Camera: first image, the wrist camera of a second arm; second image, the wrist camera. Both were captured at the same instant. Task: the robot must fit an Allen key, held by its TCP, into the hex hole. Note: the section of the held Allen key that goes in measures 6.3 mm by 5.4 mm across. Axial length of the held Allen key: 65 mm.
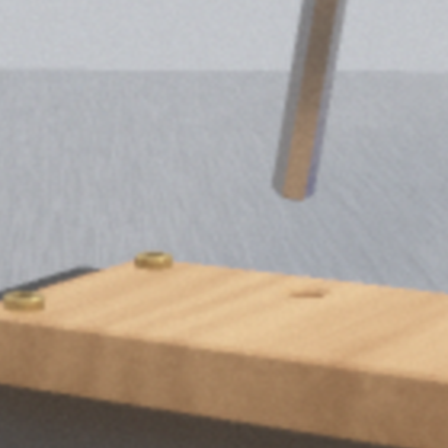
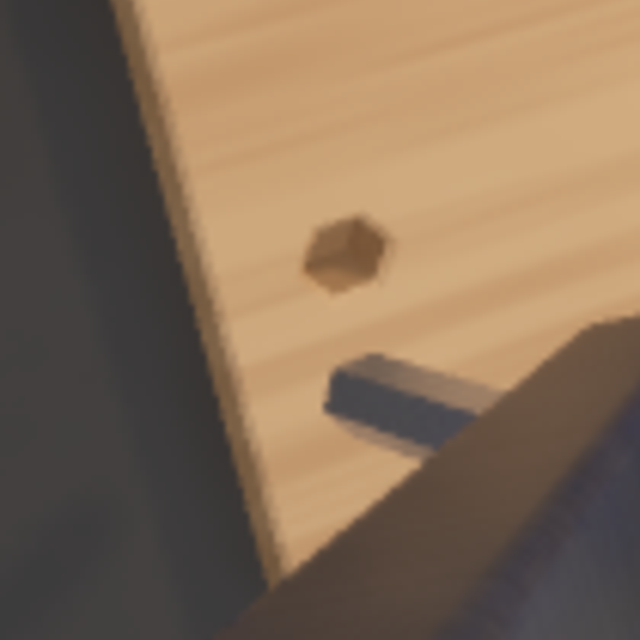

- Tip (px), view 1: (292, 193)
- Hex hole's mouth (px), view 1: (305, 291)
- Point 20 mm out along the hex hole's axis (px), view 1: (305, 147)
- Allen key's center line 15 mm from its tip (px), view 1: (308, 94)
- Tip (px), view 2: (360, 393)
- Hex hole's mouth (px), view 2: (348, 259)
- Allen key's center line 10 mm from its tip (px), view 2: (419, 413)
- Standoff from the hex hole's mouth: 12.7 mm
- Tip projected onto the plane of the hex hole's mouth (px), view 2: (304, 325)
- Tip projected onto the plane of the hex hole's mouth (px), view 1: (292, 283)
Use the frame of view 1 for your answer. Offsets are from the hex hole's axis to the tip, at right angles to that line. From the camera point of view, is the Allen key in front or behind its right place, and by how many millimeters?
Behind, 5.7 mm
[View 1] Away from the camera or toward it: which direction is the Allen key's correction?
Toward the camera.
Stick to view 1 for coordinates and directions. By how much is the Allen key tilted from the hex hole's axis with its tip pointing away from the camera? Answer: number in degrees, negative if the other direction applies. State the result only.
14
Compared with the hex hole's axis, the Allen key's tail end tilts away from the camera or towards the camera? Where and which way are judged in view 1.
Towards
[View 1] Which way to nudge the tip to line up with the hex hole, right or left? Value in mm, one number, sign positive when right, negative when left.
1.9
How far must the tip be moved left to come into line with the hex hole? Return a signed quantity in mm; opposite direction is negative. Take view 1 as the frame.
-1.9
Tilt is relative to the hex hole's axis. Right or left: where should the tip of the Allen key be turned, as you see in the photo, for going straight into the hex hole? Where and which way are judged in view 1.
right
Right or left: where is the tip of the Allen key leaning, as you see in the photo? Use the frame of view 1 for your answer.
left
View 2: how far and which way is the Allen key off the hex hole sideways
3.9 mm left
